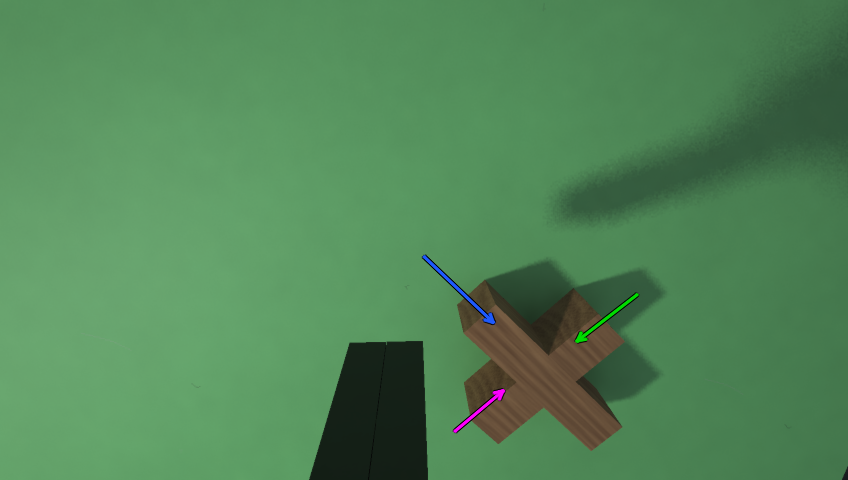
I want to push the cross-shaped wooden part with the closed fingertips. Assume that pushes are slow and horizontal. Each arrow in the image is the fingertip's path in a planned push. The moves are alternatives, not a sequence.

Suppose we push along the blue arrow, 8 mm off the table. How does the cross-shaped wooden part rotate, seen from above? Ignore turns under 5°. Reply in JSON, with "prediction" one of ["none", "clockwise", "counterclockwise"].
{"prediction": "none"}

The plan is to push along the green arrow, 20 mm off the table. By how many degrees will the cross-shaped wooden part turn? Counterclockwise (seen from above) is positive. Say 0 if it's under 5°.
0
